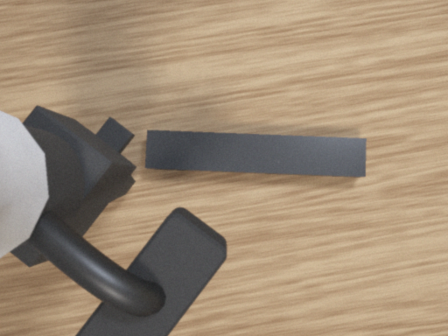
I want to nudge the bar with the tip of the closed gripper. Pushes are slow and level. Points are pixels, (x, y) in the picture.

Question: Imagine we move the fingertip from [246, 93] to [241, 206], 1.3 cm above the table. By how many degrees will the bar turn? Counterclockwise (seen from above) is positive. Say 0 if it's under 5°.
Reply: 39
